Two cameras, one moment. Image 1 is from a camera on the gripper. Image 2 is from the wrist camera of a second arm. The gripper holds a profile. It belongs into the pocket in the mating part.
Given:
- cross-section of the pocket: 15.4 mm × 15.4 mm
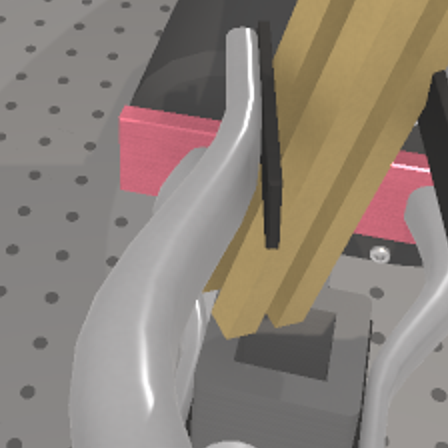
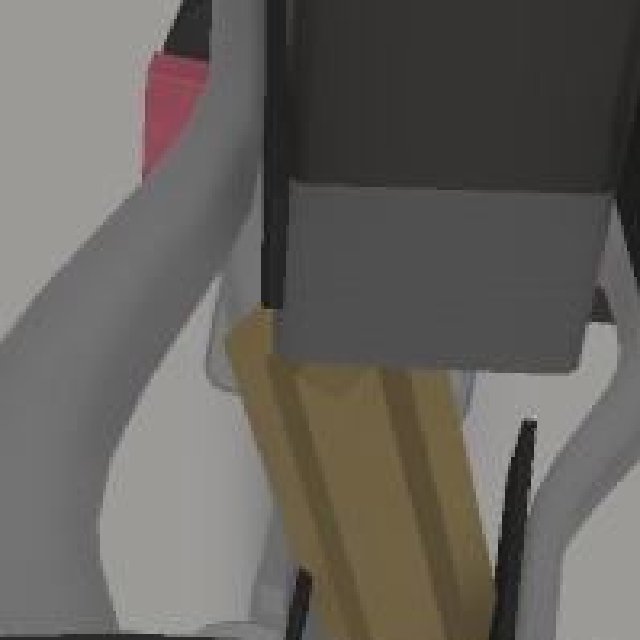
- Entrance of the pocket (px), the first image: (286, 336)
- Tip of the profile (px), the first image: (243, 294)
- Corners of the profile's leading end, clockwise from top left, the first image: (186, 267), (259, 253), (302, 321), (226, 339)
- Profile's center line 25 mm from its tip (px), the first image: (294, 191)
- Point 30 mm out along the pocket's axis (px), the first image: (305, 204)
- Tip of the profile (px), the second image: (326, 319)
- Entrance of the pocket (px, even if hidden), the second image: (415, 263)
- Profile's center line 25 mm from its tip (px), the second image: (370, 481)
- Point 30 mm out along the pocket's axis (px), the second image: (390, 469)
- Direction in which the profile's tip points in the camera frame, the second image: [-0.27, -0.79, -0.54]
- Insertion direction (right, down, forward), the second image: [-0.03, -0.81, -0.58]
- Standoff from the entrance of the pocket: 0.0082 m
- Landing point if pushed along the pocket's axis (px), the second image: (331, 258)
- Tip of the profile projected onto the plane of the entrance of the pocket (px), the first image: (240, 327)
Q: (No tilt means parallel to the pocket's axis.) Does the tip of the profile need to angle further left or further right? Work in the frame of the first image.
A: Further right
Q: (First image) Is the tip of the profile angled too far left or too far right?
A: Too far left
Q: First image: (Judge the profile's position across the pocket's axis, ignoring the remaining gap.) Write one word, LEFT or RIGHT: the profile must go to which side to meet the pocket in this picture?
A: RIGHT
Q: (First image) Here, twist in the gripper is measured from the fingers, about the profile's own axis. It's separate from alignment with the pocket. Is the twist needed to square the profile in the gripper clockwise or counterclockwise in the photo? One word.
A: clockwise
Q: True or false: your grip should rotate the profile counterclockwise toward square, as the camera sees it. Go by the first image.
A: False
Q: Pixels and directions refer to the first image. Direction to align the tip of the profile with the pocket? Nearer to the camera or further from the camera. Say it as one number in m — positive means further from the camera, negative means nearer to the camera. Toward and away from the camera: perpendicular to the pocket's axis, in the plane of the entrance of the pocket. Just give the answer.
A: -0.0004
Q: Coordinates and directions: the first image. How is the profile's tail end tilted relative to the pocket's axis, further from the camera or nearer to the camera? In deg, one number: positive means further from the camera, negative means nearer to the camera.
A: -1
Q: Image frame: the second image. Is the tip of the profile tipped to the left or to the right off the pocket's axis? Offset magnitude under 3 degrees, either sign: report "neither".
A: Left
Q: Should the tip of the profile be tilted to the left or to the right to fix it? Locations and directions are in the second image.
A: The tip should be tilted to the right.
